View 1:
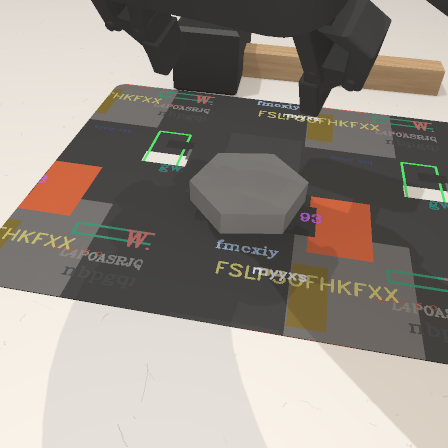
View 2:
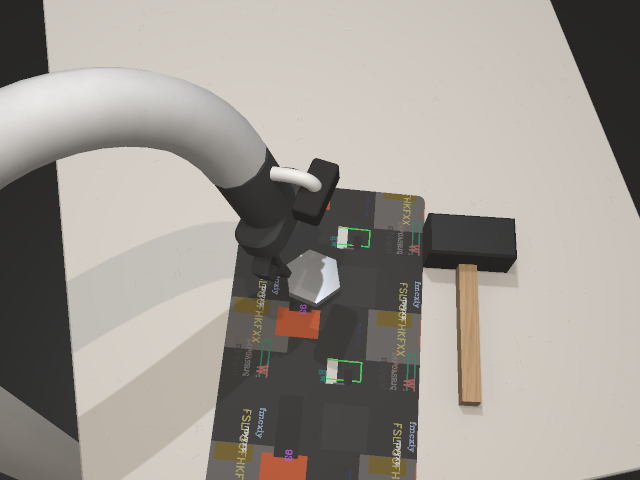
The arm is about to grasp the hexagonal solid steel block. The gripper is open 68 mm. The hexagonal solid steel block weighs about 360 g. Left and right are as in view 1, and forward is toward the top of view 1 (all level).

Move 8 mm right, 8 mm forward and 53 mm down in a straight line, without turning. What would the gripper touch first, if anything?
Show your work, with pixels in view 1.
Path of the gripper's tip: [239, 78] to [247, 163]
Height above the table: 87 mm to 34 mm
Nothing is in the way.
Answer: Nothing
